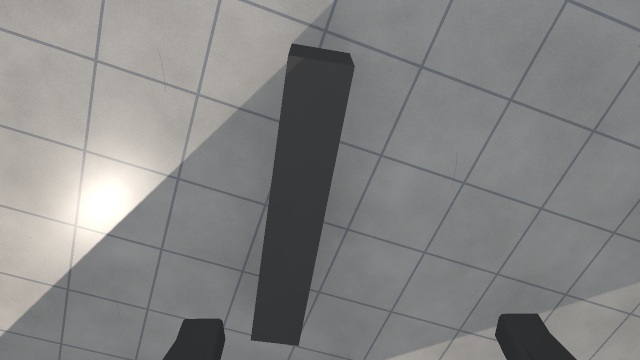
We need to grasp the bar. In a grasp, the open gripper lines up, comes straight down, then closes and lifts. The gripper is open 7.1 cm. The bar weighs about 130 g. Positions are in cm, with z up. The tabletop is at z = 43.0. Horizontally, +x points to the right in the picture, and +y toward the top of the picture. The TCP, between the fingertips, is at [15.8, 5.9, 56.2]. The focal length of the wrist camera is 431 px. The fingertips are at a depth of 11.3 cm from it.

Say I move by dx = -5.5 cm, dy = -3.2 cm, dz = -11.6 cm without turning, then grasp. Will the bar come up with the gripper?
No

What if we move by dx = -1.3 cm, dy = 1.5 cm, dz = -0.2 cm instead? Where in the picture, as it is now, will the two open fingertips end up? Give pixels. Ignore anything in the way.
[168, 280] and [453, 276]

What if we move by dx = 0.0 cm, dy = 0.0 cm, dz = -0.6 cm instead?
[228, 313] and [488, 308]

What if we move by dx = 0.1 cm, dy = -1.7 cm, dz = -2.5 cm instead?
[247, 309] and [461, 305]

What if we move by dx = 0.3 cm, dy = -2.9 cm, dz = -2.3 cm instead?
[254, 340] and [462, 337]

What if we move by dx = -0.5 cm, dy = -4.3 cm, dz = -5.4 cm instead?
[247, 306] and [417, 303]

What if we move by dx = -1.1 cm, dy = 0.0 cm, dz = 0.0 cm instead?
[182, 328] and [454, 324]

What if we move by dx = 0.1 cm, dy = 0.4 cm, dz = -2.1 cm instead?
[240, 267] and [476, 263]
